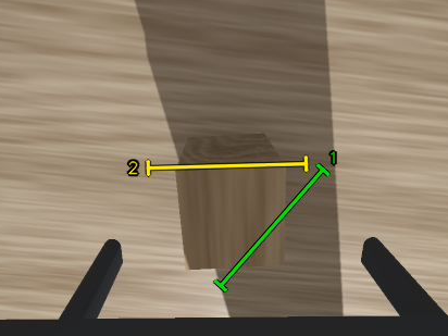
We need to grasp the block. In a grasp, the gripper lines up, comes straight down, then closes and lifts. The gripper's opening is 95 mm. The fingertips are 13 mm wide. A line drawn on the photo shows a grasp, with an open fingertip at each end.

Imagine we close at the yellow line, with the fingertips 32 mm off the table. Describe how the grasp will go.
It's held firmly, and lifts cleanly.
